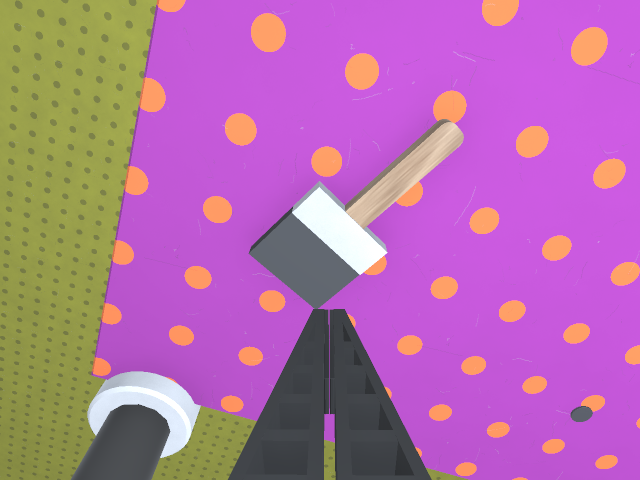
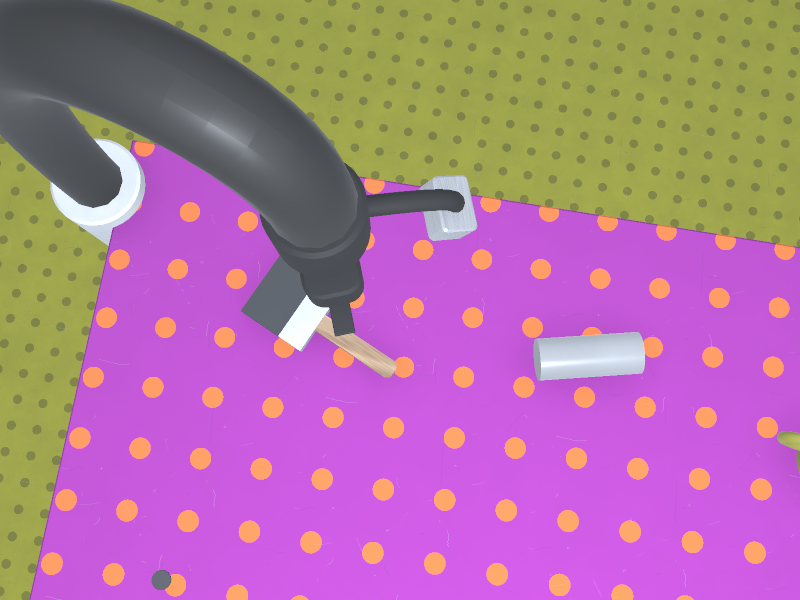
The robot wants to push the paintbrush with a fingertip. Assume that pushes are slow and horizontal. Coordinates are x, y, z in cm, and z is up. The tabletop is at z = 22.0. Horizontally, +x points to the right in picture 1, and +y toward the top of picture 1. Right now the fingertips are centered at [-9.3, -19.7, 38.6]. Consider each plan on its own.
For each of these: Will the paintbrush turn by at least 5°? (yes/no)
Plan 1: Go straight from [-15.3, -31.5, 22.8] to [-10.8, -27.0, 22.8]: no
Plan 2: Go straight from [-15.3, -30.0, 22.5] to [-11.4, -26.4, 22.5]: no
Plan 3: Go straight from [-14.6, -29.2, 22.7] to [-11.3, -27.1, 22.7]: no
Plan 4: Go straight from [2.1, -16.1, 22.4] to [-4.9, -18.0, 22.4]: yes
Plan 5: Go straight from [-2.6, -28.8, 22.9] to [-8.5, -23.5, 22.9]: no
